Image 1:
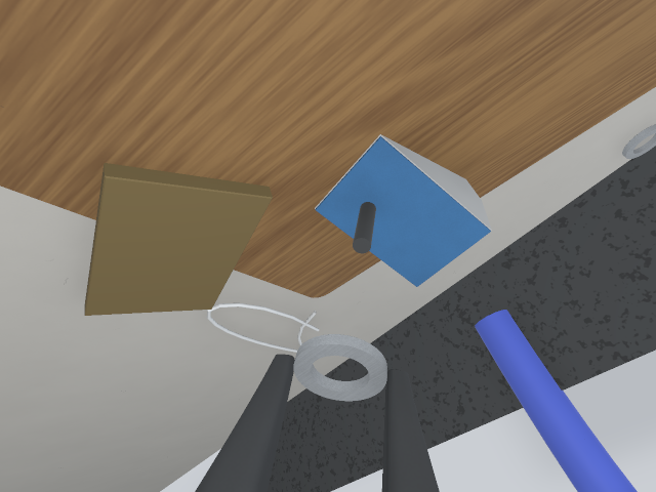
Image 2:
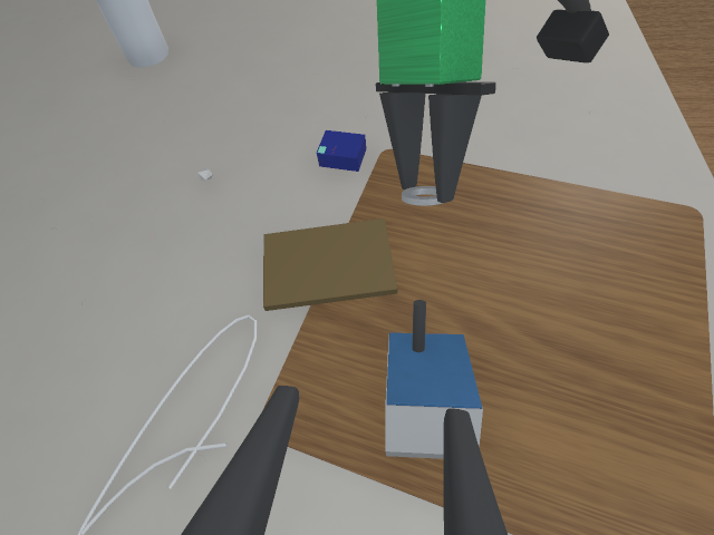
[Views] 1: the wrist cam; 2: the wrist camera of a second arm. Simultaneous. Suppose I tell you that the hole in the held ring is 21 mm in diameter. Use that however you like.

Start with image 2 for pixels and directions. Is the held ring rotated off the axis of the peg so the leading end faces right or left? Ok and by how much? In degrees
1° right
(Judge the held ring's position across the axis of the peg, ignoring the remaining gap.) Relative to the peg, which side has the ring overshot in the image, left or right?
Right
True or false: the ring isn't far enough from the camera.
False
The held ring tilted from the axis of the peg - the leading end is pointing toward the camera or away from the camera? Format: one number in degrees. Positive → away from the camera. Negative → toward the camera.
+3
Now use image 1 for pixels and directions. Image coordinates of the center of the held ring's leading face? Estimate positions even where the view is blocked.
(341, 363)
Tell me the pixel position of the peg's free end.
(361, 245)
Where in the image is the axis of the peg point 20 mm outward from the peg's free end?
(357, 268)
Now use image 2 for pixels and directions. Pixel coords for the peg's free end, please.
(419, 302)
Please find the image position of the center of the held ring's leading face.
(425, 198)
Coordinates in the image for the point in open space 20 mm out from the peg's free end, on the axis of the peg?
(420, 278)
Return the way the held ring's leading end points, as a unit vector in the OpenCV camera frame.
[0.06, 0.90, 0.43]
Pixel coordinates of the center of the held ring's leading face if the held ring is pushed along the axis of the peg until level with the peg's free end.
(422, 301)
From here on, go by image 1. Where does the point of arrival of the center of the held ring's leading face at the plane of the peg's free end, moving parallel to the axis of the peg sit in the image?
(362, 242)
